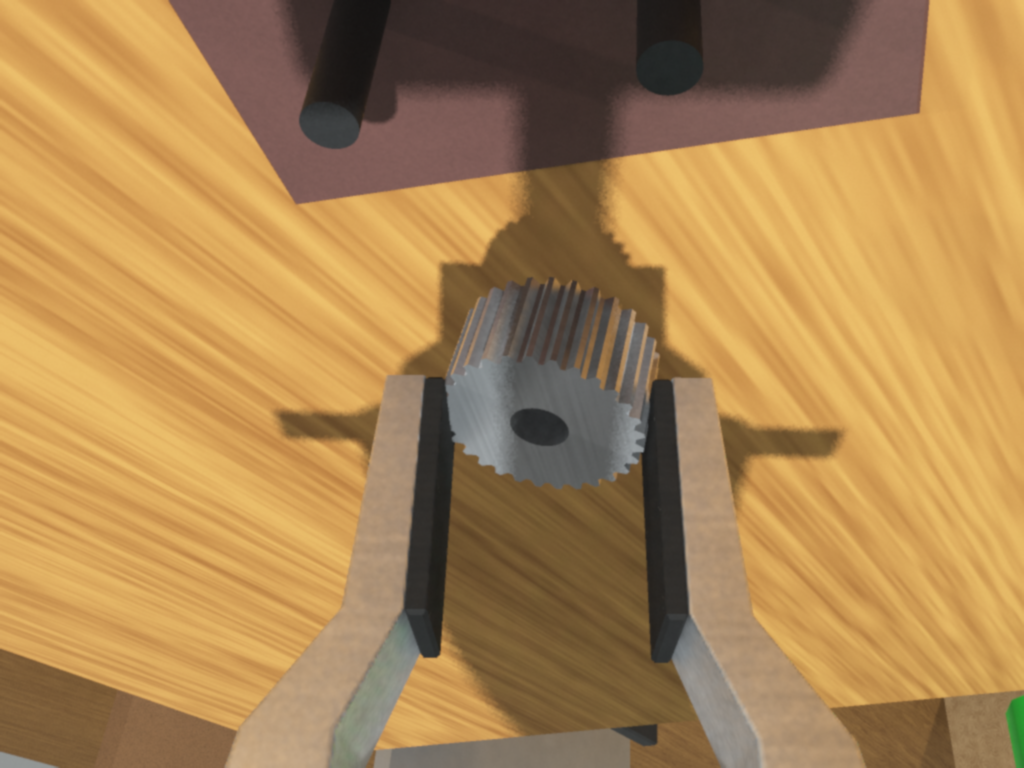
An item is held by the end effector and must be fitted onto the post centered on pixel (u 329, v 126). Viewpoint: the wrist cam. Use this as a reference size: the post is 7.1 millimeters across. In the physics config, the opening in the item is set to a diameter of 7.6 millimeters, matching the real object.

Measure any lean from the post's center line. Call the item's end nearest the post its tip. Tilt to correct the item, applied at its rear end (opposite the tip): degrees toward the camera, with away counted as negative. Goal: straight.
-4°
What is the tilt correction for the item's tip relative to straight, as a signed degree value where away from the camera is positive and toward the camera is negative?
-4°
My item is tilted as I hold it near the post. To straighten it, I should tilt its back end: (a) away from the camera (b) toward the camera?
a
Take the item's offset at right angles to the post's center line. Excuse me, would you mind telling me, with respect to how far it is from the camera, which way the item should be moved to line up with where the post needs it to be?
Nearer the camera
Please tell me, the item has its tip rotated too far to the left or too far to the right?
Too far to the right.
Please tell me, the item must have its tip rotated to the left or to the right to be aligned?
To the left.
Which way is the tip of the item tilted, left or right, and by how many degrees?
Right, 9 degrees
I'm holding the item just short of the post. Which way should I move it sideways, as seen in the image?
Left.
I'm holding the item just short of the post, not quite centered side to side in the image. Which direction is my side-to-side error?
Rightward.
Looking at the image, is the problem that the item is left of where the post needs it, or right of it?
It's right of it.
